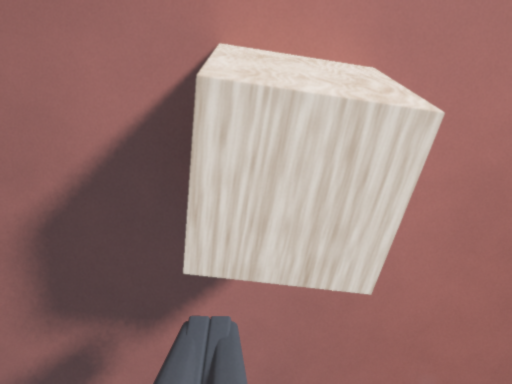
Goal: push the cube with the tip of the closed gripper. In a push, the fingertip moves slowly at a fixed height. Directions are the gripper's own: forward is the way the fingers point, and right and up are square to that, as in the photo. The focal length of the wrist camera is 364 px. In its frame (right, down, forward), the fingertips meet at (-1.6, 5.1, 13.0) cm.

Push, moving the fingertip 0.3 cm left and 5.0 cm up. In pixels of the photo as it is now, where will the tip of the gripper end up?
(194, 215)

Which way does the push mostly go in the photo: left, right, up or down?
up

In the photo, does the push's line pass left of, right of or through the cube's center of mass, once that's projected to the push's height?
Left of it

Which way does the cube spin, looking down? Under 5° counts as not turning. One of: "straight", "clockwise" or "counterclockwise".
clockwise
